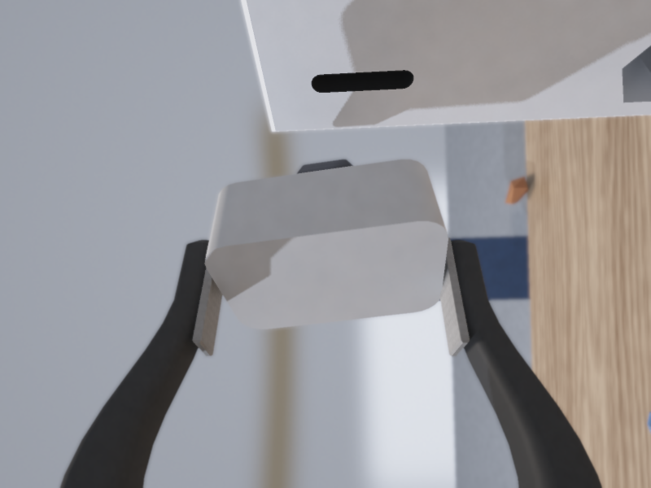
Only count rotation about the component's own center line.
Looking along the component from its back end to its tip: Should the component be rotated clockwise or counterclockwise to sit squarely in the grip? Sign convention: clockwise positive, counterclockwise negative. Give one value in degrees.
+8

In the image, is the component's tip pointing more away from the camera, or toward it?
away
